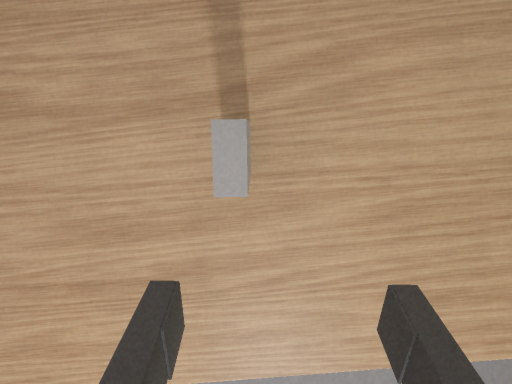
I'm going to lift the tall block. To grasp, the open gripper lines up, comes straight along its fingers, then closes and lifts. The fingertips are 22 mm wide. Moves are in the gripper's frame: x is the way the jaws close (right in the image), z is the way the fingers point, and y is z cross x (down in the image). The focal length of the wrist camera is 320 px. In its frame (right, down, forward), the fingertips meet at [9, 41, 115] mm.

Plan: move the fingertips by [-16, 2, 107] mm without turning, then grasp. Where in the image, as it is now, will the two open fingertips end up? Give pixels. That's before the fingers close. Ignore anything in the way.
[193, 183] and [301, 185]

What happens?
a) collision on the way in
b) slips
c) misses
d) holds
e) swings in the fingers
d
